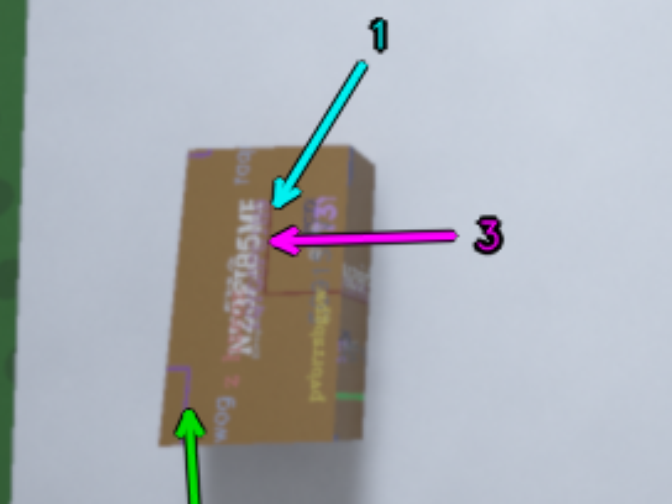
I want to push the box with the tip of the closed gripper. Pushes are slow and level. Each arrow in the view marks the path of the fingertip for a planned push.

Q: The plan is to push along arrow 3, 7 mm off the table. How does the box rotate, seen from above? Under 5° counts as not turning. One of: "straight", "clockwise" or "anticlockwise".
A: anticlockwise
